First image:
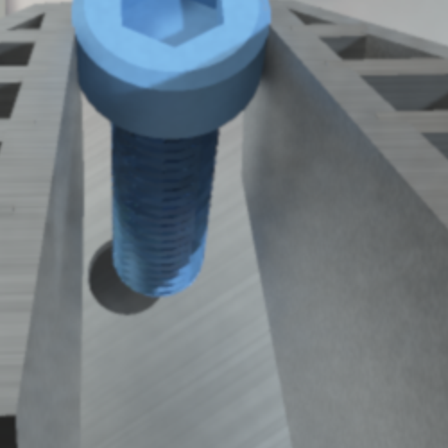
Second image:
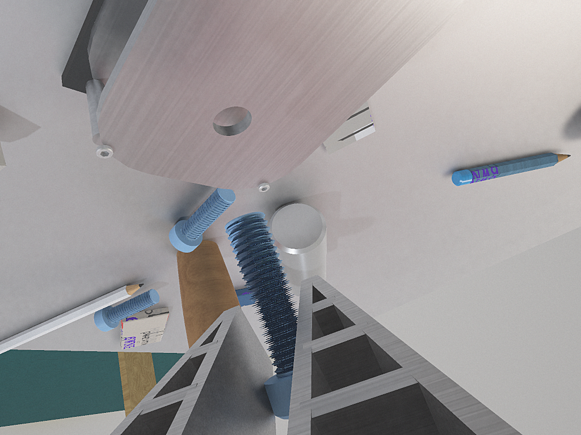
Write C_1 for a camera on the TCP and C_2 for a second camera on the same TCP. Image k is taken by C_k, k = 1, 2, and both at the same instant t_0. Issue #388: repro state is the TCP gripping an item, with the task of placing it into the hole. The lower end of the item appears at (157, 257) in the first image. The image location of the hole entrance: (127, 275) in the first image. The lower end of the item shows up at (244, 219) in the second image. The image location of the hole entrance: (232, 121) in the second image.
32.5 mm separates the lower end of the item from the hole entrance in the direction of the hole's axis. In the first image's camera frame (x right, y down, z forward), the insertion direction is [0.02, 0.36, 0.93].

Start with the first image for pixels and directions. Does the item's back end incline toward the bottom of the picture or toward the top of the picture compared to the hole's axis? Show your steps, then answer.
Tip at (157, 257)
30 mm back along its center line: (166, 94)
If it were straight, that would be at (159, 178)
The difference has a component of 88.9 px toward the top of the picture
At about 11.26 px/mm, that's 88.9 / 11.26 = 7.9 mm
Its back end leans asin(7.9 / 30) = 15° that way, so its tip points toward the bottom of the picture
Answer: Up

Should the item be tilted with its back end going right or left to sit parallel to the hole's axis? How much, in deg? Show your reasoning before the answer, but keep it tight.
Tip at (157, 257)
30 mm back along its center line: (166, 94)
If it were straight, that would be at (159, 178)
The difference has a component of 8.3 px right
At about 11.88 px/mm, that's 8.3 / 11.88 = 0.7 mm
Its back end leans asin(0.7 / 30) = 1° that way, so its tip points left
Answer: Left, 1°

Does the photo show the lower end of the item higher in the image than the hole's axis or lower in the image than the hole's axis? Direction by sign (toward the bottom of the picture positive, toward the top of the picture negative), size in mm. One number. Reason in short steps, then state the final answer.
Tip at (157, 257), hole at (127, 275)
Gap along the axis ≈ 32.5 mm
Pushed straight in, it lands at (156, 308)
Its miss has a component of 33.8 px toward the bottom of the picture
Scale that way ≈ 7.3 px/mm
Offset = 33.8 / 7.3 = 4.6 mm
Answer: 4.6
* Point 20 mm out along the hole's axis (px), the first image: (123, 241)
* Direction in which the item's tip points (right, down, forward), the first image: [0.00, 0.59, 0.81]
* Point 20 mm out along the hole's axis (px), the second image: (252, 179)
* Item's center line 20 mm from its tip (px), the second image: (274, 303)
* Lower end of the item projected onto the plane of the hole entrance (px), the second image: (212, 117)
